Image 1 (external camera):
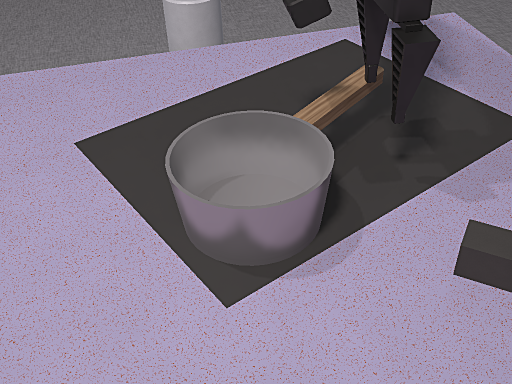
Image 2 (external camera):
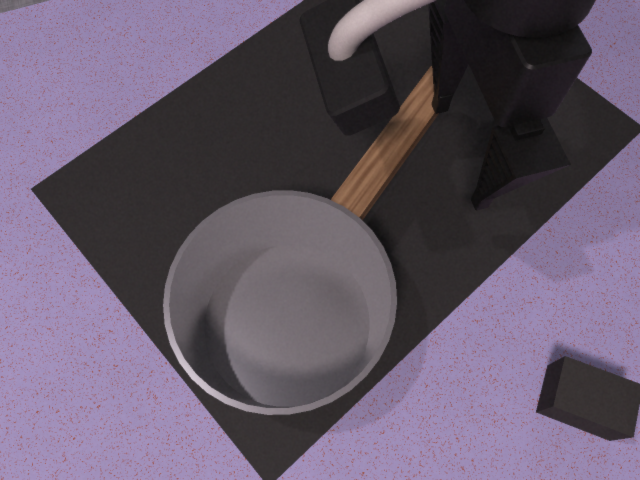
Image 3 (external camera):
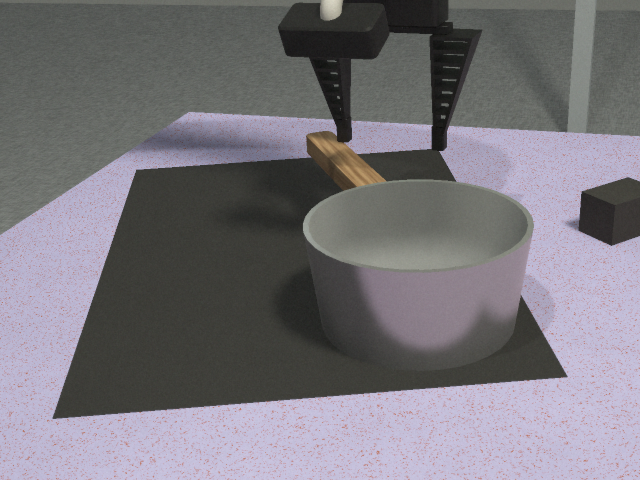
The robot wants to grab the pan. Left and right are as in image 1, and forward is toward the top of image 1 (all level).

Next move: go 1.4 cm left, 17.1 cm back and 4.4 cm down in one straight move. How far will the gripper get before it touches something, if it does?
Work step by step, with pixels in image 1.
Path of the gripper's tip: [383, 99] to [396, 265]
Height above the table: 6.5 cm to 2.1 cm
After 0.6 cm, a finger hits the pan at [365, 83].
Answer: About 0.6 cm
